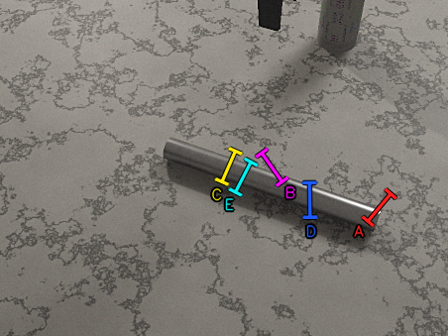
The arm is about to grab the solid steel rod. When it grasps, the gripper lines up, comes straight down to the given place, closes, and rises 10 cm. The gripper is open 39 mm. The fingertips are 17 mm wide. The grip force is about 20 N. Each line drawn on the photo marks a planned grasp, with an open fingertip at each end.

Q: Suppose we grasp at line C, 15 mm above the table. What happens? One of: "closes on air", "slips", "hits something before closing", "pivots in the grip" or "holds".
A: slips
